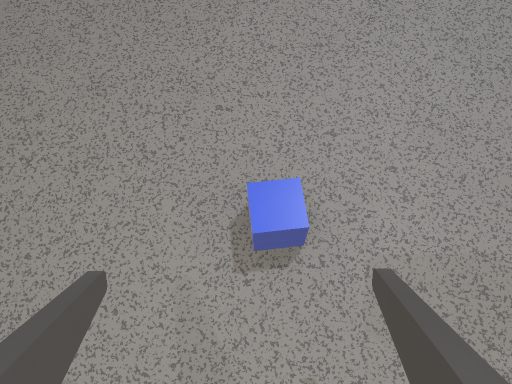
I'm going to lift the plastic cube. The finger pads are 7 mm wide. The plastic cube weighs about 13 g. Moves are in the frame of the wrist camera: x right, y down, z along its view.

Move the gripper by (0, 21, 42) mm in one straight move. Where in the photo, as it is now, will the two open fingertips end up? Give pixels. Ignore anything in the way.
(142, 305) and (345, 304)

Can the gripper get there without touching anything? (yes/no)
yes
